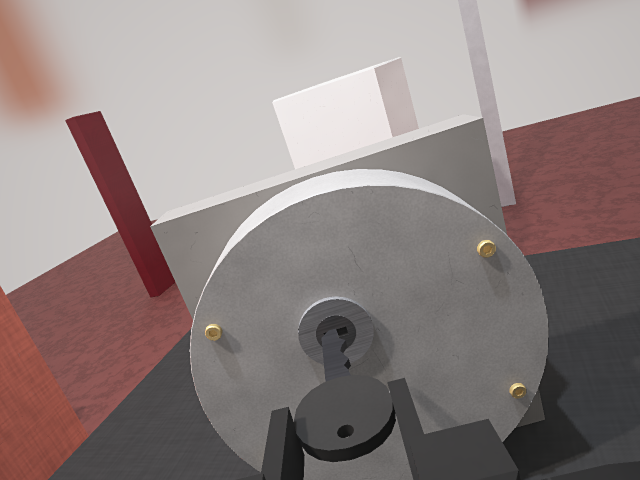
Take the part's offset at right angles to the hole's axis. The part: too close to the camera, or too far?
Too close
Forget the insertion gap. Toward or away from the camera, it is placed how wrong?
Too much toward the camera
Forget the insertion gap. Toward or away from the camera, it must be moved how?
Away from the camera
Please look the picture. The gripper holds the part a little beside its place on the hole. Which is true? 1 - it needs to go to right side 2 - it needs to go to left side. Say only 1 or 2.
1
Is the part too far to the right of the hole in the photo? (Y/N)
N
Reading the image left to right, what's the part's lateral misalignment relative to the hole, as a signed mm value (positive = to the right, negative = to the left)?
-1 mm
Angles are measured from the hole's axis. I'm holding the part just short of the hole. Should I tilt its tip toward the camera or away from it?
Away from the camera.
